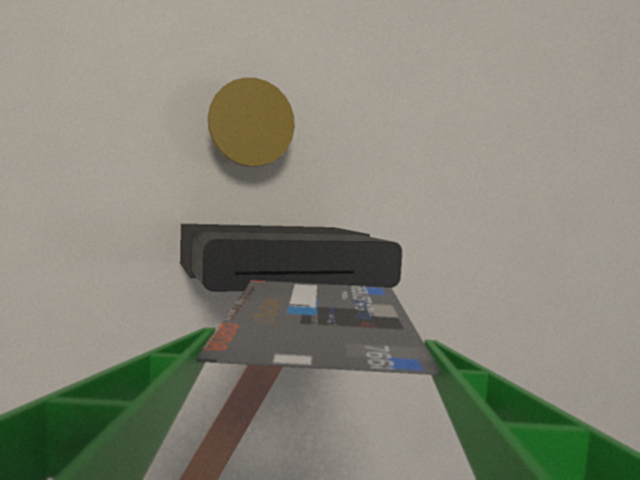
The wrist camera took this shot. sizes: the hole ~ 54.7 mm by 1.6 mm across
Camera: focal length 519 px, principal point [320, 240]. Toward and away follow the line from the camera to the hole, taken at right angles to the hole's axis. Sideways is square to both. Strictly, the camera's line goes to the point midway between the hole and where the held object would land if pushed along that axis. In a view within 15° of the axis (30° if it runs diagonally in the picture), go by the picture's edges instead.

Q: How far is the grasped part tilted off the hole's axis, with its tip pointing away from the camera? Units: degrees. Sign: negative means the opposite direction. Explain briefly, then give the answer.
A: Tip at [321, 285]
50 mm back along its center line: [320, 321]
If it were straight, that would be at [381, 315]
The difference has a component of 46.7 px nearer to the camera
At about 3.05 px/mm, that's 46.7 / 3.05 = 15.3 mm
Its rear end leans asin(15.3 / 50) = 18° that way, so its tip points further from the camera
So: 18
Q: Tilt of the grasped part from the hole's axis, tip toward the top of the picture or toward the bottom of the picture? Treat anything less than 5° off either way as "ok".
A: Up
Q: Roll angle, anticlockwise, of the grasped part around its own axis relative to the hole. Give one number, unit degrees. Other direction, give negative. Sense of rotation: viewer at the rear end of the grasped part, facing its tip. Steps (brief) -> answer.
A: Across its tip, its midline runs from [255, 281] to [388, 289]
Matched to the hole, that would run from [255, 281] to [388, 288]
So it's rolled about 0°
So: 0
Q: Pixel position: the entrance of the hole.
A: [297, 272]
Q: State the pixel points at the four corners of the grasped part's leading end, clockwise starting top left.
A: [255, 280], [388, 287], [388, 290], [255, 282]
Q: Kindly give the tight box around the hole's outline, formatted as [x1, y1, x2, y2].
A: [236, 270, 352, 275]
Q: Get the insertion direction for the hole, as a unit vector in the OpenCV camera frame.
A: [-0.35, -0.10, 0.93]
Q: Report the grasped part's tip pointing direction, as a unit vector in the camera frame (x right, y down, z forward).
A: [0.01, -0.12, 0.99]
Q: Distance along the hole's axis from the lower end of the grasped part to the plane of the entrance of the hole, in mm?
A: 30.3 mm
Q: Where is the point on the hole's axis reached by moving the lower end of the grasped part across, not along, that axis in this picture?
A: [321, 284]
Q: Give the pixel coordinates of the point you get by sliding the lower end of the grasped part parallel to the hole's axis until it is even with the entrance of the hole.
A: [297, 273]
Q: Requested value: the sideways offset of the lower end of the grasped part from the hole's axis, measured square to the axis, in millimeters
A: 0.2
